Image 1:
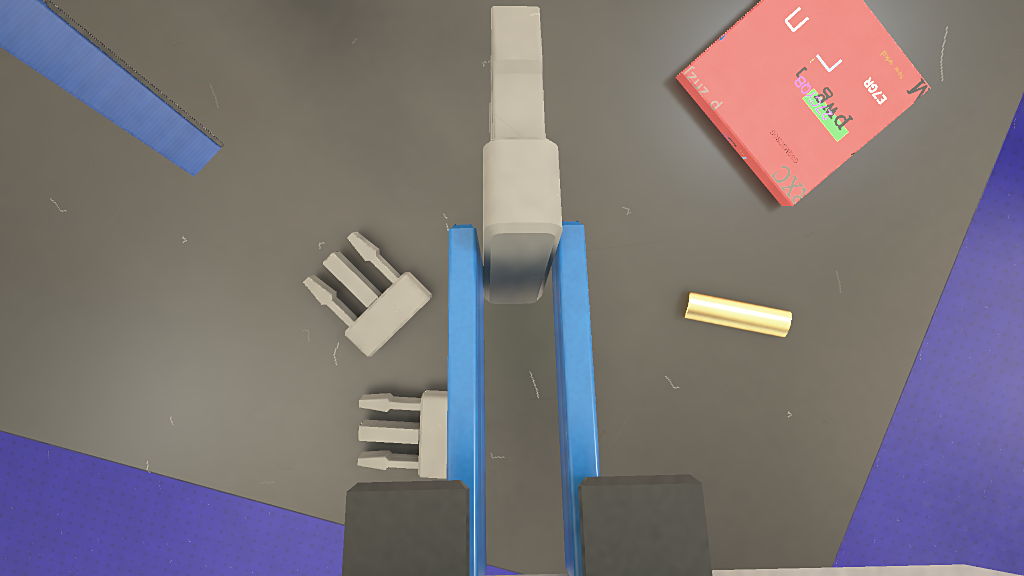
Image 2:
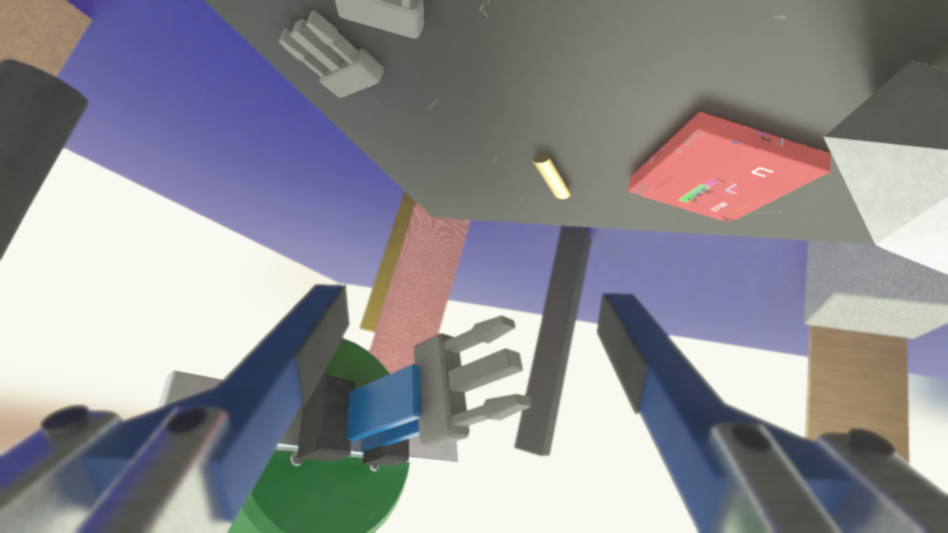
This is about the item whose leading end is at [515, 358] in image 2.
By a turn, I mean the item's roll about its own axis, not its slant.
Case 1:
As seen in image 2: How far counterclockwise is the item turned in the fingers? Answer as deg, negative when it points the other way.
4
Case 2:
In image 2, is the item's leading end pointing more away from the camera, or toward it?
toward
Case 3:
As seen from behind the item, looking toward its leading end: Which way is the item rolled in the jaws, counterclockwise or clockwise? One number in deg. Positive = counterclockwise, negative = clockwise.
-4
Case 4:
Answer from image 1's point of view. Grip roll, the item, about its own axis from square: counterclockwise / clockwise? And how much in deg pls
4° clockwise
